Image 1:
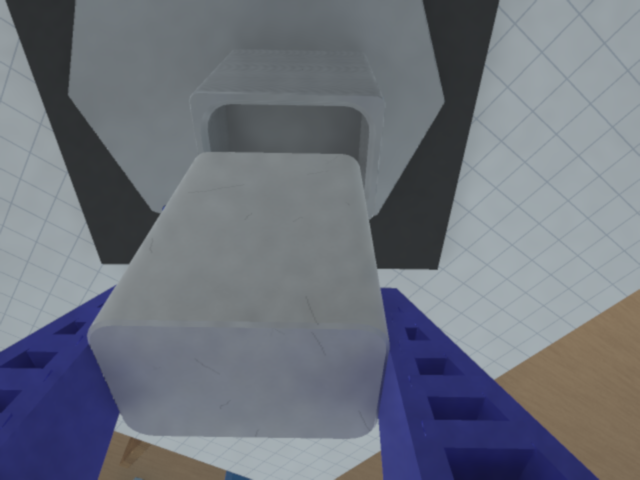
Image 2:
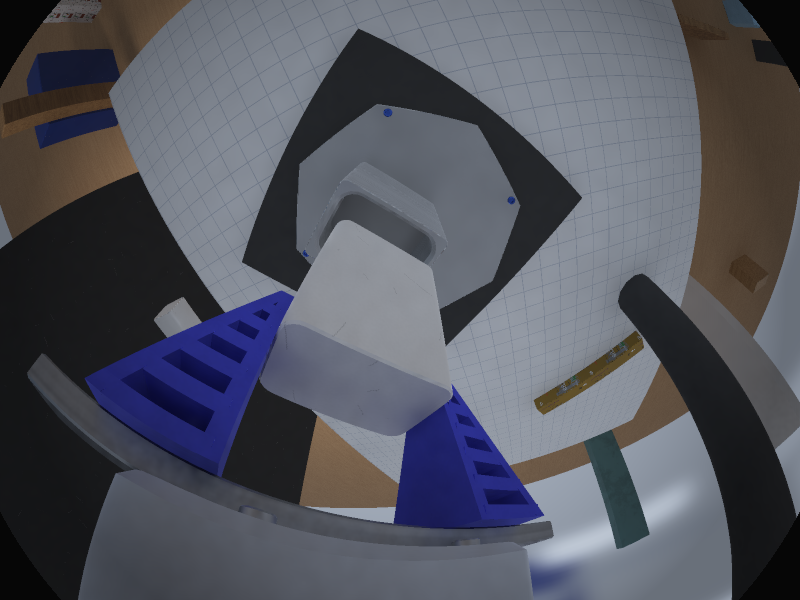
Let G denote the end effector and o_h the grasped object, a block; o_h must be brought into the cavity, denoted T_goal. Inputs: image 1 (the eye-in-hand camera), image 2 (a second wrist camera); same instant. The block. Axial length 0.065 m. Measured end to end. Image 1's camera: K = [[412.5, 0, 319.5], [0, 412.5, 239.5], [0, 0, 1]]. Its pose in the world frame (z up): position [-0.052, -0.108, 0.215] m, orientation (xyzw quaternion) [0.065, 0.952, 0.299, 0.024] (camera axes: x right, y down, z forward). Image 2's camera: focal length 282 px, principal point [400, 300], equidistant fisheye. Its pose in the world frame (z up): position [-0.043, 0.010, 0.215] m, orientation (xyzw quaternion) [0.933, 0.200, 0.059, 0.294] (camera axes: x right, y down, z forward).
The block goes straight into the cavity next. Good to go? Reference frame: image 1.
Yes. It's lined up and straight, so guide it straight in.
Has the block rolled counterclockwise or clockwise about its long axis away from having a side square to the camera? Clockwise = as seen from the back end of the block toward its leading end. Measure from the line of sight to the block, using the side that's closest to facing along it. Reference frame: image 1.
Counterclockwise
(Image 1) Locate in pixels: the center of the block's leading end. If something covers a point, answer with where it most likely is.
[278, 201]
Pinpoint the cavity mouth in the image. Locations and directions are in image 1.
[289, 162]
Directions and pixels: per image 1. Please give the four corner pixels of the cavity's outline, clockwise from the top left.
[202, 105], [372, 108], [363, 211], [217, 209]
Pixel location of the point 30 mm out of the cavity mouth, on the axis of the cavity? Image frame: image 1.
[281, 205]
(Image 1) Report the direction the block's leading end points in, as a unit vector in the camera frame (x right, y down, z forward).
[0.01, -0.57, 0.82]
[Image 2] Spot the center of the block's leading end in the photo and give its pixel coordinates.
[372, 270]
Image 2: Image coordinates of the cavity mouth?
[374, 246]
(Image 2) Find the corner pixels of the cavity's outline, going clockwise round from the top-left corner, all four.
[346, 188], [439, 244], [398, 296], [312, 250]
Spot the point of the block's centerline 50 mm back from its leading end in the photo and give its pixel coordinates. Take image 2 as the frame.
[358, 353]
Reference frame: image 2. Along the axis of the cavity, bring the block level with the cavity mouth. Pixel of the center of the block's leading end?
[377, 246]
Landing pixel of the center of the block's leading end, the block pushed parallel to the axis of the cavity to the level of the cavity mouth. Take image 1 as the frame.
[285, 164]
